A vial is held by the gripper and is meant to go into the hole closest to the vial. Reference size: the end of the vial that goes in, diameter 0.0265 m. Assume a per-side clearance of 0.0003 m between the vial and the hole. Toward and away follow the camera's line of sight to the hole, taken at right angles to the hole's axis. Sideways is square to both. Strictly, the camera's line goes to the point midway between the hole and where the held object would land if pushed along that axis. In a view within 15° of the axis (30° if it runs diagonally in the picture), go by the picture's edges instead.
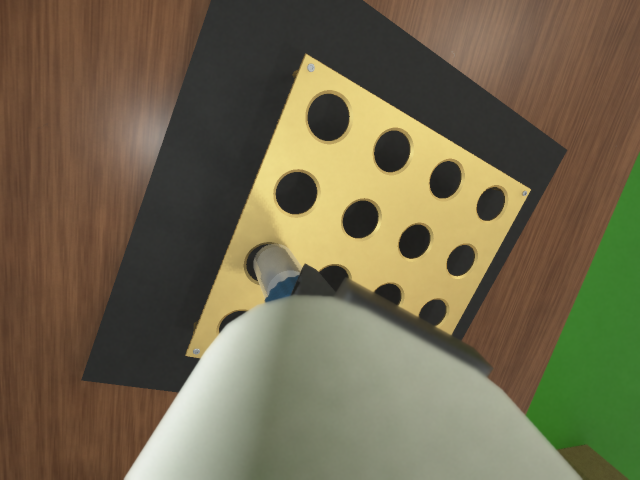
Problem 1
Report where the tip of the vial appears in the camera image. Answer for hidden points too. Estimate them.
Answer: x=273, y=262

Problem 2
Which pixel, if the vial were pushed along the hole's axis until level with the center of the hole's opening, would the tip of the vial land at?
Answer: x=272, y=260

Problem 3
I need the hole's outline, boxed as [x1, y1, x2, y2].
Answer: [246, 244, 288, 283]

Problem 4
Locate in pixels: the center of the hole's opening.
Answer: x=267, y=264

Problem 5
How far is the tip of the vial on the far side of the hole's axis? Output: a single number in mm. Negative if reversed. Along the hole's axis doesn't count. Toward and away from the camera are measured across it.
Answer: -1

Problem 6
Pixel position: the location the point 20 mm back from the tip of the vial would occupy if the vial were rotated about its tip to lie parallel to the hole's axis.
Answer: x=280, y=275

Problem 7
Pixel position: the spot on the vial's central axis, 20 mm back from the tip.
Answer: x=280, y=274

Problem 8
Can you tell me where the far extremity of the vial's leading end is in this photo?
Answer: x=281, y=277

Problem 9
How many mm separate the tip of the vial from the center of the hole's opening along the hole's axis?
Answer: 3 mm

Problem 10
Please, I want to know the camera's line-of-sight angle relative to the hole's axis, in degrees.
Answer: 24

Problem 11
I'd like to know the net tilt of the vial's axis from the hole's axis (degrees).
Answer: 1
